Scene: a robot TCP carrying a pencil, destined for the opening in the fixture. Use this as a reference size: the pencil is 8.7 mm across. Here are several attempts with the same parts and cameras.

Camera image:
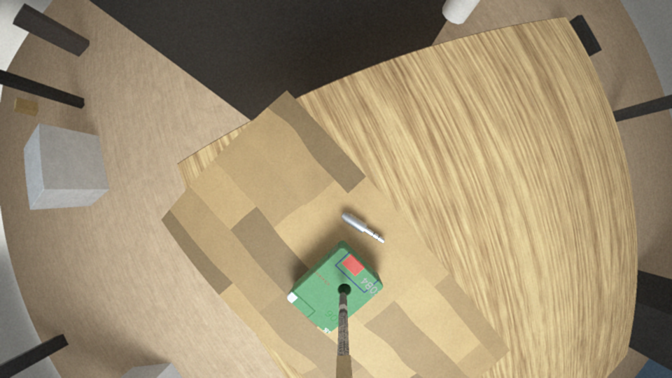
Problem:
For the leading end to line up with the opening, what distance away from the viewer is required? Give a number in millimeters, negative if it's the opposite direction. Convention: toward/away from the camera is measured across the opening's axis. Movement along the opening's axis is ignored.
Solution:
-0.1
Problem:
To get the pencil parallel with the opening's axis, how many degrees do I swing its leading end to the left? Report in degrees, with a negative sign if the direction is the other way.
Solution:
0
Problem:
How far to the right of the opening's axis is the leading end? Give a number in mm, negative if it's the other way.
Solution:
-1.8
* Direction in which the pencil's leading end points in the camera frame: [0.02, 0.01, 1.00]

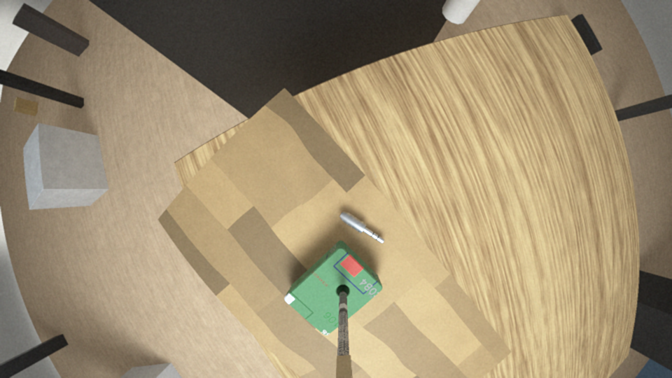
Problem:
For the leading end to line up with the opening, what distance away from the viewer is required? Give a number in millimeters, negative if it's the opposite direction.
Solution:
0.0
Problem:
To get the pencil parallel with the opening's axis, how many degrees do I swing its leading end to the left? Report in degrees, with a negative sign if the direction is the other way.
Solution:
0
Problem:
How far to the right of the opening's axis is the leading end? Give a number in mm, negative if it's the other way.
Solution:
0.0
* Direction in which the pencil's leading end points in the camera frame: [0.02, 0.00, 1.00]

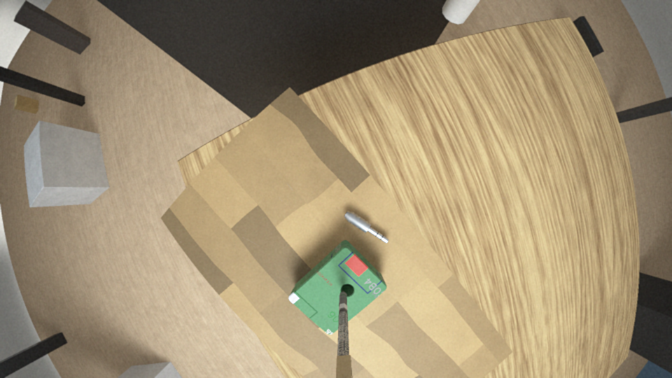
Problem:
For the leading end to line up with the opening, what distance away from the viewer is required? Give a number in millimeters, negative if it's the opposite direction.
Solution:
-0.3
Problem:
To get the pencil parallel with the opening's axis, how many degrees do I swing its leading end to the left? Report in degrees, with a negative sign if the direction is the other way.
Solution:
0
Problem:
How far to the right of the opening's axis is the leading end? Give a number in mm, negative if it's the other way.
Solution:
-5.1
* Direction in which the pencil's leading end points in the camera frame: [0.02, 0.00, 1.00]

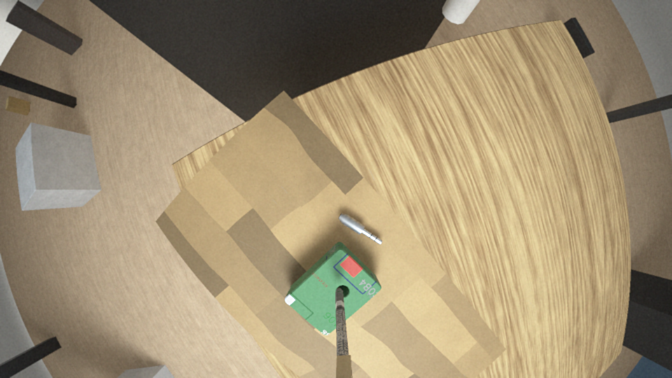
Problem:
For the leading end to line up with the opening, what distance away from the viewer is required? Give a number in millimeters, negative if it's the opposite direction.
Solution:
7.4
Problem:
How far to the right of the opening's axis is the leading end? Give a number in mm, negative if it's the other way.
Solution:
-4.0
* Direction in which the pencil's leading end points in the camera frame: [-0.01, -0.03, 1.00]

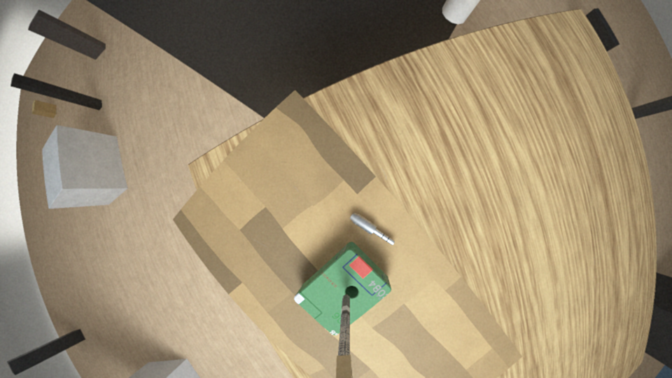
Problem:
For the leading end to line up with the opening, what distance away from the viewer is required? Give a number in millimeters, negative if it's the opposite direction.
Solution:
-2.5
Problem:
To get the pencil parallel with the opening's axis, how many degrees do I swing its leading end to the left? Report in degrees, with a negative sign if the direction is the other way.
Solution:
-3
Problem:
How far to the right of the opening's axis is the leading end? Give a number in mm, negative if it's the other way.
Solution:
-6.0
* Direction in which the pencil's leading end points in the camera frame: [0.05, 0.03, 1.00]

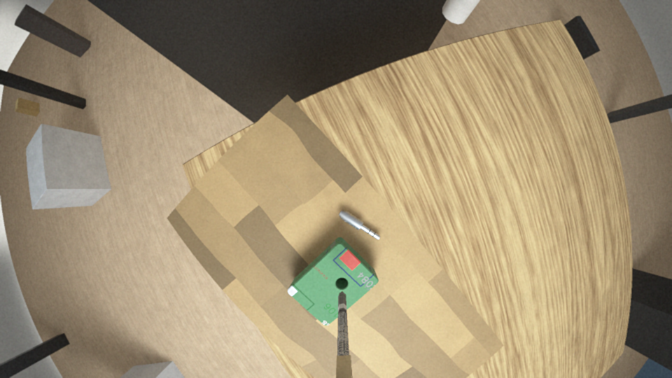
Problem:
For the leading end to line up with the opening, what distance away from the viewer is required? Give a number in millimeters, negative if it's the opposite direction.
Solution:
0.0
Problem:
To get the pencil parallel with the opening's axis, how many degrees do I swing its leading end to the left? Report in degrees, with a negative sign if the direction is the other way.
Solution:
0
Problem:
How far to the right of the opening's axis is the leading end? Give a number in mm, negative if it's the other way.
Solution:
0.2
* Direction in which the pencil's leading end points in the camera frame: [0.01, 0.00, 1.00]

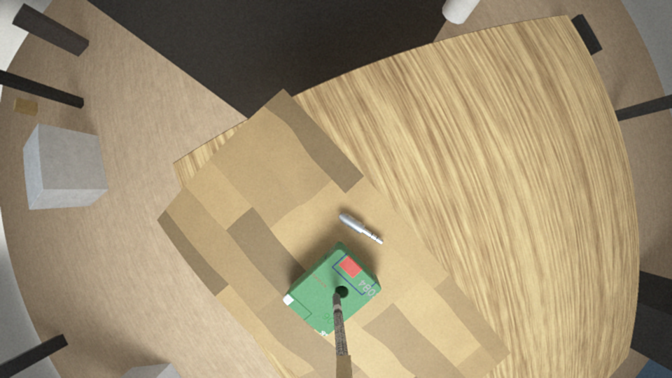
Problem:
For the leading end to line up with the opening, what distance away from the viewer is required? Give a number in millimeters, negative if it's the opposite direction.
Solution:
-0.8
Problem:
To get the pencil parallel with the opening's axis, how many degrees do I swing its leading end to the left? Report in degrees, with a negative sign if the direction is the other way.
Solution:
-4
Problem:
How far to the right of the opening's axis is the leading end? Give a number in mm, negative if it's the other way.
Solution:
-6.8
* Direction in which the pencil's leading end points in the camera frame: [-0.04, 0.01, 1.00]

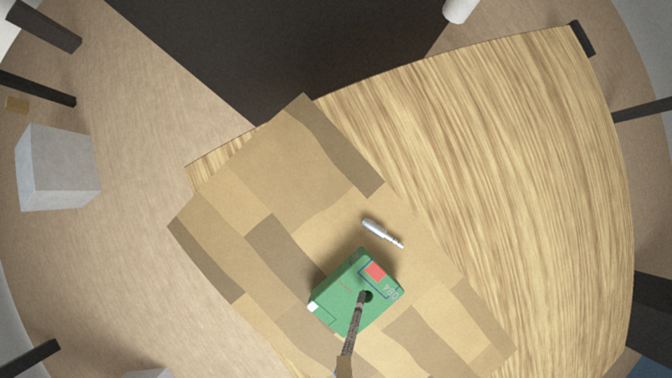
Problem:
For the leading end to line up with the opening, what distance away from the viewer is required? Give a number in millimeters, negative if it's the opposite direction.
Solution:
10.7
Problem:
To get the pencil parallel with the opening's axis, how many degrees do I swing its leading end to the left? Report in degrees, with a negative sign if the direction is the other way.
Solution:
12
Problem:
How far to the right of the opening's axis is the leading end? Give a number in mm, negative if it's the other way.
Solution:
-1.0
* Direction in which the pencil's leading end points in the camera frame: [0.19, -0.02, 0.98]
